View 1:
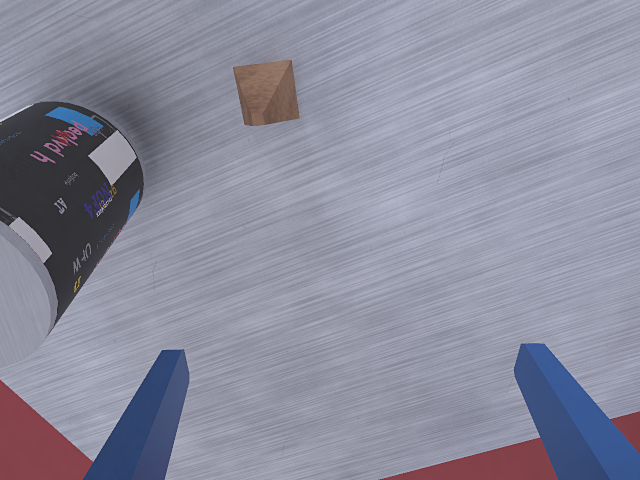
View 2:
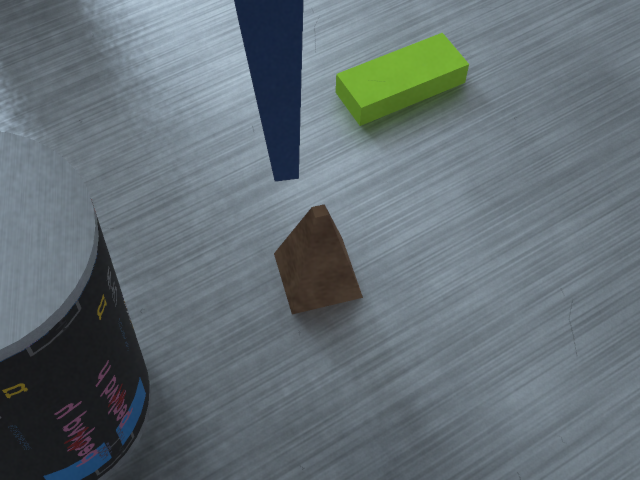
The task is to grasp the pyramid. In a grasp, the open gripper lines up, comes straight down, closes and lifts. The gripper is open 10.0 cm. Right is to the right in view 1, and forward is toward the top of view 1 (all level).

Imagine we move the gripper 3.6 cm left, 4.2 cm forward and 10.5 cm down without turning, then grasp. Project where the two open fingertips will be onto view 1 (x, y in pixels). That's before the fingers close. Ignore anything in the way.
[146, 121] and [369, 117]

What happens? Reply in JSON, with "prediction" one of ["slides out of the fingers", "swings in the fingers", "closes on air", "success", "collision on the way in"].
{"prediction": "success"}

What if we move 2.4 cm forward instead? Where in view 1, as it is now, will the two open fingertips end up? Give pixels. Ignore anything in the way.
[174, 298] and [536, 292]
